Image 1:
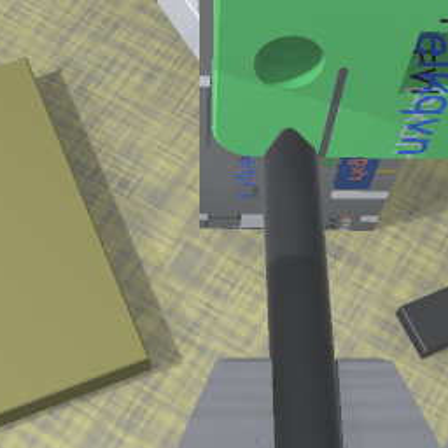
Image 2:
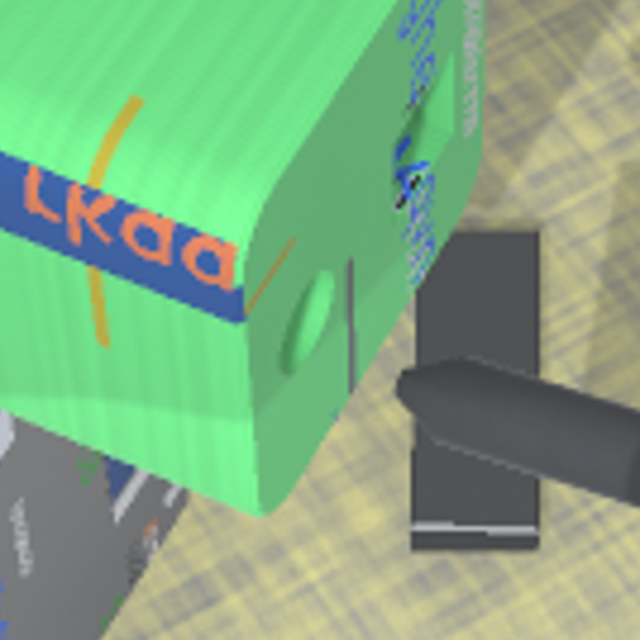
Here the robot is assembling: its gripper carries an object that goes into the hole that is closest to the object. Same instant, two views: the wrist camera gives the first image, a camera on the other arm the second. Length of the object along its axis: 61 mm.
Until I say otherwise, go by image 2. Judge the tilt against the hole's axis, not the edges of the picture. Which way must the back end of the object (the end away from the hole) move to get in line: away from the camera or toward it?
Away from the camera

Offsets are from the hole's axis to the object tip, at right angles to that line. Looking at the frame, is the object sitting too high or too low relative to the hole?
Too low

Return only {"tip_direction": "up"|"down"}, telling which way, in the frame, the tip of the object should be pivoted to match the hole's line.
{"tip_direction": "up"}

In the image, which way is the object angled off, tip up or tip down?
Tip down

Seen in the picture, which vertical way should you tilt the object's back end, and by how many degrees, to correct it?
Down, 4°

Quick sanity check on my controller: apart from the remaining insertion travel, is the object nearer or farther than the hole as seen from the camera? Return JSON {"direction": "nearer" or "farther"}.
{"direction": "farther"}
